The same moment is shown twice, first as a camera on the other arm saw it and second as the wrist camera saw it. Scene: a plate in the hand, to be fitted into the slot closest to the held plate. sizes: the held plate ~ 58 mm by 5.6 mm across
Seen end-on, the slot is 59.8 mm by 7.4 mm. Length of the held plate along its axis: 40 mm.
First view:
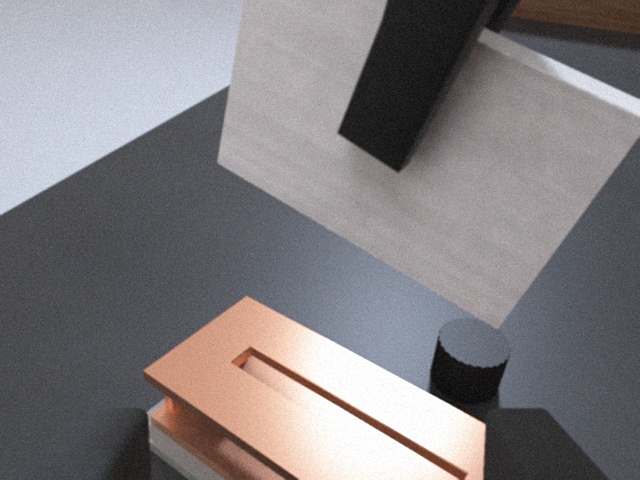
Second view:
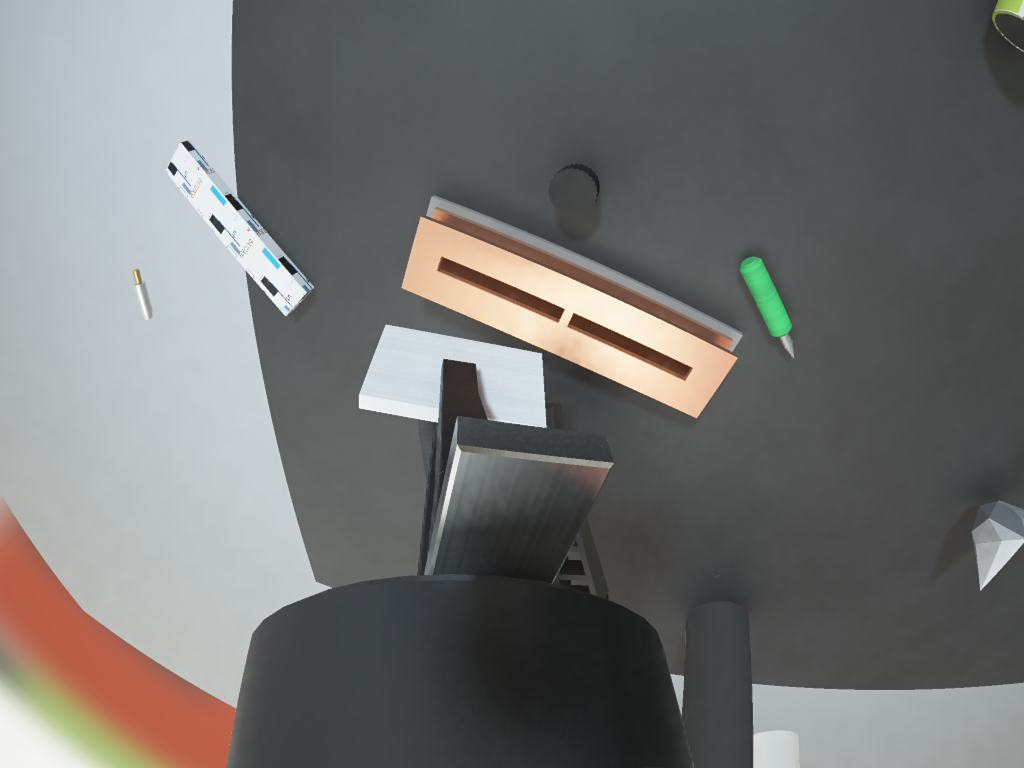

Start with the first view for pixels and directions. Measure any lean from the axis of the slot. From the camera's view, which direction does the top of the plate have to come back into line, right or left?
Left
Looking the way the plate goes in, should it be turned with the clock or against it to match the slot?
With it
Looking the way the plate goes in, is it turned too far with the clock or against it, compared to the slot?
Against it
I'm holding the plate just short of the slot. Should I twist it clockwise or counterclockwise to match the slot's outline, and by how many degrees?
Clockwise, 6 degrees.
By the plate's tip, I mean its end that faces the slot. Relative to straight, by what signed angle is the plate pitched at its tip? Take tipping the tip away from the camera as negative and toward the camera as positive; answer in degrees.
-8°
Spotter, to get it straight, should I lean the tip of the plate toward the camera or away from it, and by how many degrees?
Toward the camera, 8°
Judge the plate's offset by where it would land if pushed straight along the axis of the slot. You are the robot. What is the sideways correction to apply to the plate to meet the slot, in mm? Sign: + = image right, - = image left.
+1 mm
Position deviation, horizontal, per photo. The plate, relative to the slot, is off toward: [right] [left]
Left
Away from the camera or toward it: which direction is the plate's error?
Toward the camera.
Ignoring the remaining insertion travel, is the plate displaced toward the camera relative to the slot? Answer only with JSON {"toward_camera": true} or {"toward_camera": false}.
{"toward_camera": true}
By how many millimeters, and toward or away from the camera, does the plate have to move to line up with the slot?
2 mm away from the camera.
